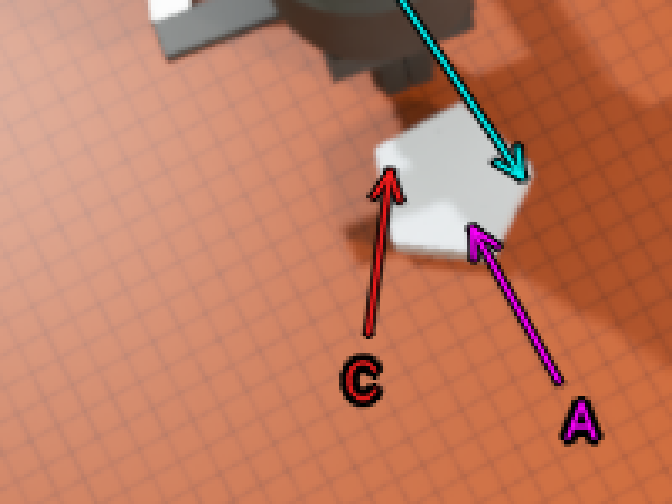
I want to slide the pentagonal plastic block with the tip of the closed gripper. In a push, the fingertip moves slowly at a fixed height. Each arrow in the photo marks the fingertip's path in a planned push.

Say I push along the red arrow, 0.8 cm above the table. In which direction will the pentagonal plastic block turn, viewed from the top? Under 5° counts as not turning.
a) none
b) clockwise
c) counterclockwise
b
